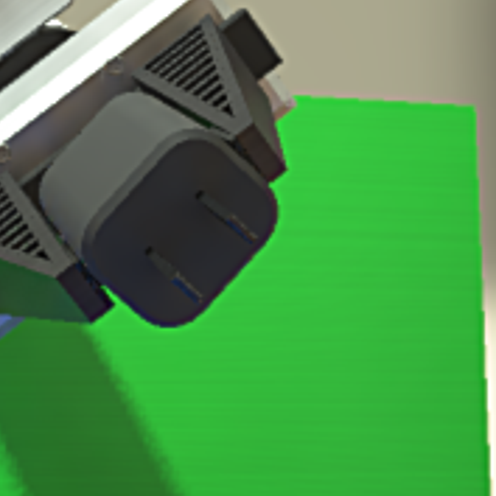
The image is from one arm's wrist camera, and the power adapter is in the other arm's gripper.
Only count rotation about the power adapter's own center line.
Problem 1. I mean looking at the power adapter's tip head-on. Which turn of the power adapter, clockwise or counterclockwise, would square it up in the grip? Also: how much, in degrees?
clockwise, 10°

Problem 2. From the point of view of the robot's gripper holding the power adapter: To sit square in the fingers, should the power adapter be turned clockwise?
no
